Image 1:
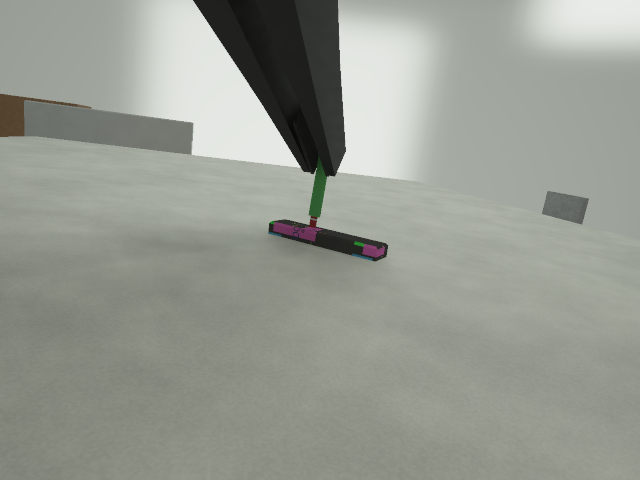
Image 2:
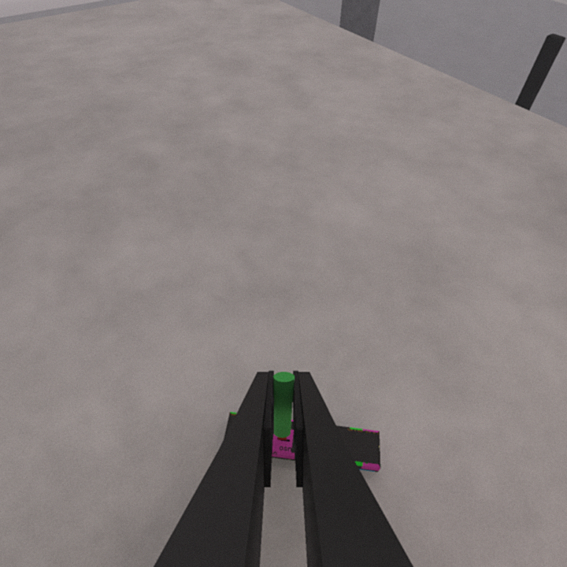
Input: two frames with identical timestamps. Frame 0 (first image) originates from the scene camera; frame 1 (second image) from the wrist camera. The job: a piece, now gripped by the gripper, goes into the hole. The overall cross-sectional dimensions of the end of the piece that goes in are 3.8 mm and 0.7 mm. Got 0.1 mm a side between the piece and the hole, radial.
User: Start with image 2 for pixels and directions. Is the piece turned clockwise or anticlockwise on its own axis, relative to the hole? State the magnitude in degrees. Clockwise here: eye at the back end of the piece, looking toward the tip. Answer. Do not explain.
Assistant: 7 degrees anticlockwise

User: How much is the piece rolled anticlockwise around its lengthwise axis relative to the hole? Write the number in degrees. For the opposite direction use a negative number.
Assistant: +7

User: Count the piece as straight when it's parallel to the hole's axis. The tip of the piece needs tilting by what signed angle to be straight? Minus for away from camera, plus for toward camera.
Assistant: -5°

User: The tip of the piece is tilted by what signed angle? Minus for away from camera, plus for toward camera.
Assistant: +5°

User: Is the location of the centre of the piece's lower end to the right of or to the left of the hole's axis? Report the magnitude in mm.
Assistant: 1.2 mm left

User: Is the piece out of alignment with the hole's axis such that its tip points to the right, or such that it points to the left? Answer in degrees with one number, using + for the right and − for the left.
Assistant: -1

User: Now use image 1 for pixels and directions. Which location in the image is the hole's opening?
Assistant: (314, 229)

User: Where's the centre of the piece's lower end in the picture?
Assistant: (312, 227)

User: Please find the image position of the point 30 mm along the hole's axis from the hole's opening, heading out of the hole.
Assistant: (321, 172)

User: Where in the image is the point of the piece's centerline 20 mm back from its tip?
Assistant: (318, 189)

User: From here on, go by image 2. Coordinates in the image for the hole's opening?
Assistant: (285, 440)

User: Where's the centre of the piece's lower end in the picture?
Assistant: (282, 439)

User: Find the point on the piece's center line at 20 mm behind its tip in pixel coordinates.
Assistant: (282, 417)

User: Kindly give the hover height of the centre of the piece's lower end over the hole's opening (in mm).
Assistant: 0.8

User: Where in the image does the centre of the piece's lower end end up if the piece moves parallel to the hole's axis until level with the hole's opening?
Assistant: (282, 439)

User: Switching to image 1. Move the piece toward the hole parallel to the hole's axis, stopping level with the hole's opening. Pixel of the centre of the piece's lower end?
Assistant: (312, 228)

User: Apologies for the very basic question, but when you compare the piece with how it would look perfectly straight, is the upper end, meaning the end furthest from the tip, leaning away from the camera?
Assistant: Yes

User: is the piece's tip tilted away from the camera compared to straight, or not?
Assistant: no
